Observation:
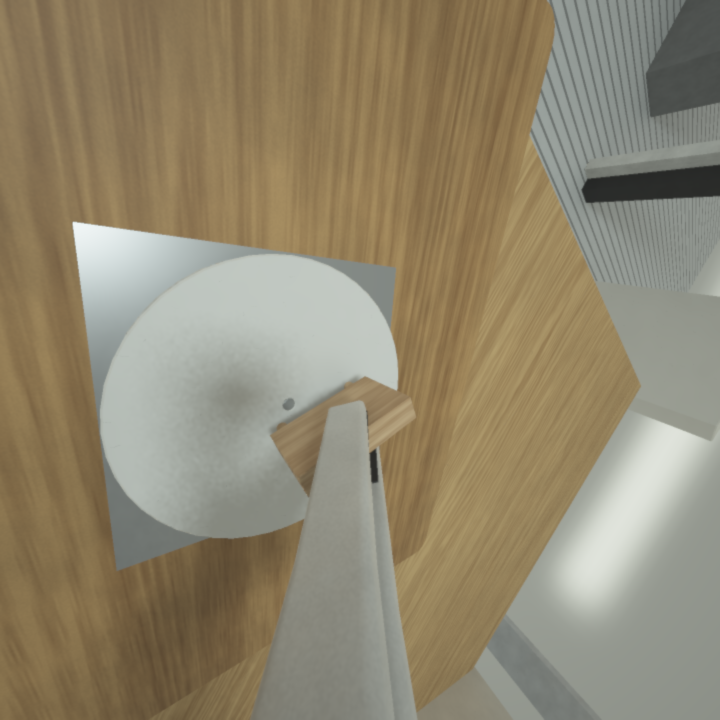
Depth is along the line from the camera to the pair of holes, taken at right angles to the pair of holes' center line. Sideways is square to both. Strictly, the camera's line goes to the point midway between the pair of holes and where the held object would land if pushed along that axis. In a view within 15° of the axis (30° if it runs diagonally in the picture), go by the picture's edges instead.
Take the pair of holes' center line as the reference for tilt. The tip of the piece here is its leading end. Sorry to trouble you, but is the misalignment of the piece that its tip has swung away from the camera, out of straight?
Yes
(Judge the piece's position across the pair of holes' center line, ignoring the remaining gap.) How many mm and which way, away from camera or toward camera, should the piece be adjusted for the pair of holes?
3 mm away from the camera.
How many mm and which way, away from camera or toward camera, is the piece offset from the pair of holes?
3 mm toward the camera.
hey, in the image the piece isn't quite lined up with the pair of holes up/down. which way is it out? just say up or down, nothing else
down
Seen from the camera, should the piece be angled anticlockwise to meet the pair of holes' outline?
No
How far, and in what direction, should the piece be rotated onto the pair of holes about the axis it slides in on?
25 degrees clockwise
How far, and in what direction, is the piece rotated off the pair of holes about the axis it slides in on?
25 degrees counterclockwise
